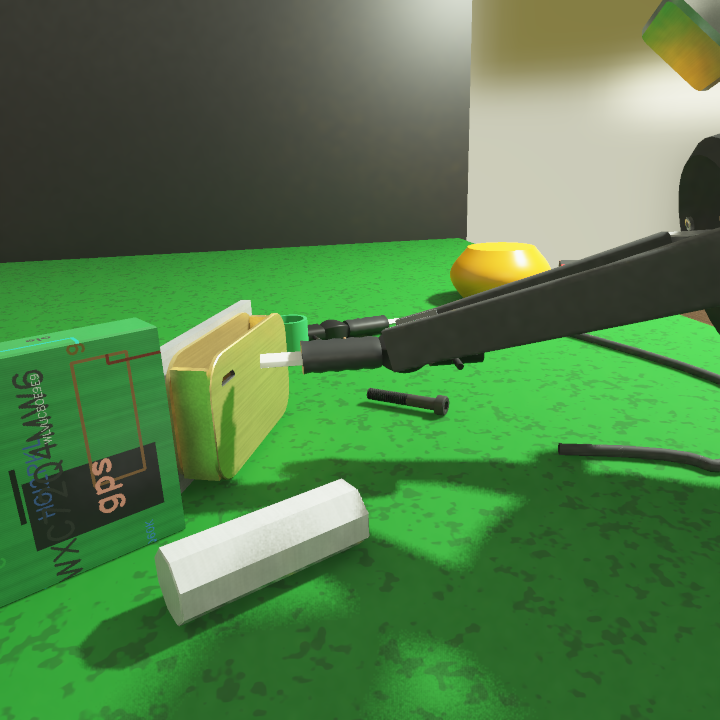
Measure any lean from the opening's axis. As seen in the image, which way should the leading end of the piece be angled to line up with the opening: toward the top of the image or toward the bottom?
top

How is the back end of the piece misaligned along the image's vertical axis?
Tilted up

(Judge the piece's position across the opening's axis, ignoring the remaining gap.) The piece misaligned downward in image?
No

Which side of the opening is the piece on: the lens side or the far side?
the far side

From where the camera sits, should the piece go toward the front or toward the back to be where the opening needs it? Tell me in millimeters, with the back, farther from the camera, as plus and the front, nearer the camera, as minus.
-4.1 mm

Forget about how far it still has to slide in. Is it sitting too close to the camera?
No

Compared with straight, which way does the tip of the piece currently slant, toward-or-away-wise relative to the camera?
Toward the camera

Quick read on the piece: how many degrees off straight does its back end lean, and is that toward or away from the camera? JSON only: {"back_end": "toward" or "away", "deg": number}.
{"back_end": "away", "deg": 19}

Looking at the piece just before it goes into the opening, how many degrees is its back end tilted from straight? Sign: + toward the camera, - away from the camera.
-19°
